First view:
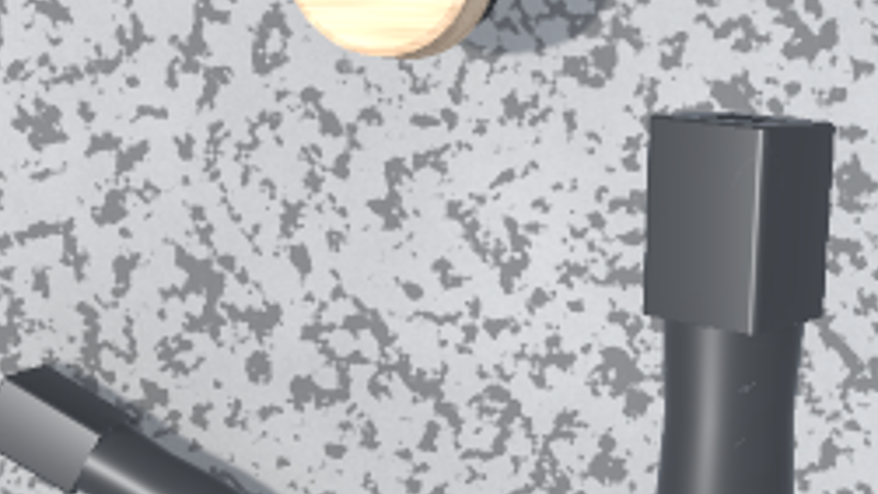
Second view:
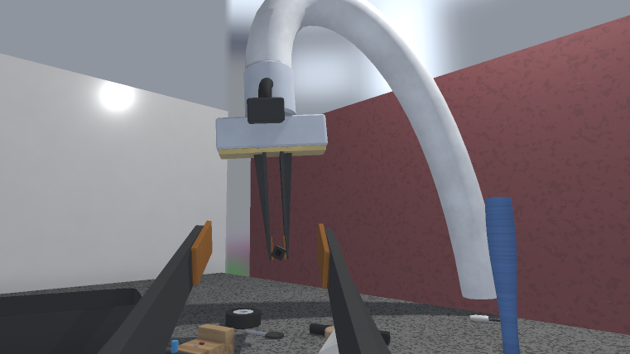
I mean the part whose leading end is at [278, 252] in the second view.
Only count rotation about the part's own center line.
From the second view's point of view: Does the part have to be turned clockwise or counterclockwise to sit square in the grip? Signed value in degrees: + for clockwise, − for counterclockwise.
-30
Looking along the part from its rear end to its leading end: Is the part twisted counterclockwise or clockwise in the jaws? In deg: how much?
30° counterclockwise
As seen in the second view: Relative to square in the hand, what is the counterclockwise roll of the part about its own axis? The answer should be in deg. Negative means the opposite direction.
-30
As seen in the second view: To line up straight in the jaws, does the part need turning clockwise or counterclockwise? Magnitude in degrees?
30° counterclockwise
